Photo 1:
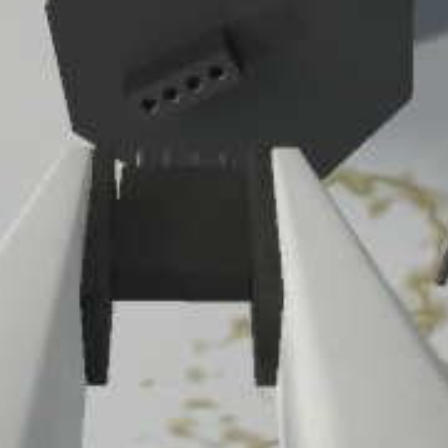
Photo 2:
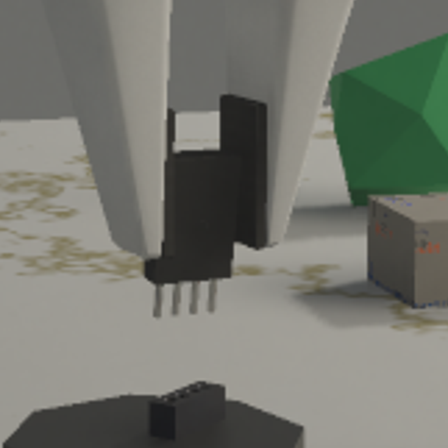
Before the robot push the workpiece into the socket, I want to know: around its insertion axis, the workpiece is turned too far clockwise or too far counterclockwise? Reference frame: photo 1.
Too far clockwise
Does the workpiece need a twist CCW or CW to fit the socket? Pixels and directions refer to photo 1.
It needs a 30° twist CCW.
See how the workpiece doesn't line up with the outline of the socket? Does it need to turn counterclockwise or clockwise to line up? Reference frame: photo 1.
counterclockwise
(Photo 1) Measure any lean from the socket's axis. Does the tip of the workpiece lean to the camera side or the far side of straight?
It leans to the far side, by 8°.
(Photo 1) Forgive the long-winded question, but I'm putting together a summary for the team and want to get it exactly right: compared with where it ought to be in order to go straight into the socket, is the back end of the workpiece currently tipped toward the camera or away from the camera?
Toward
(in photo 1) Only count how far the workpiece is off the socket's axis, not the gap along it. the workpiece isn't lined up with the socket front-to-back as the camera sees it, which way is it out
back, away from the camera
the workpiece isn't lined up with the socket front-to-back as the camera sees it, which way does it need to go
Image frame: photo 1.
forward, toward the camera
